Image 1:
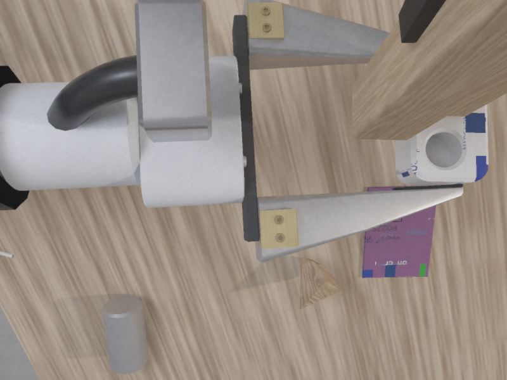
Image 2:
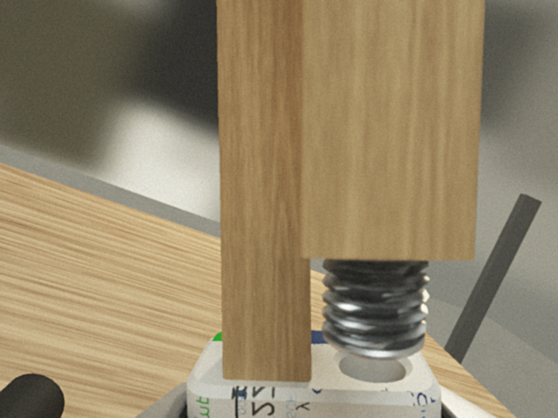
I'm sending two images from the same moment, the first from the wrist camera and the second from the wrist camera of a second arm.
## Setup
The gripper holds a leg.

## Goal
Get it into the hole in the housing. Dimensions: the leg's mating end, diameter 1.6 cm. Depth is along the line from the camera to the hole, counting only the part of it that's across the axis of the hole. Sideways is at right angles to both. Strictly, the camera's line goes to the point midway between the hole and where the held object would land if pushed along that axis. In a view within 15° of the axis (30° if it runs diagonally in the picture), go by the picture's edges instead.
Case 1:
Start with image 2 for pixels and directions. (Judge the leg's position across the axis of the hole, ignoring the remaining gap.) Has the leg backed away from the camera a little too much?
No
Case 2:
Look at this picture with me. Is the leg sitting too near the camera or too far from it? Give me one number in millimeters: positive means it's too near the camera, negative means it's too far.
+42 mm
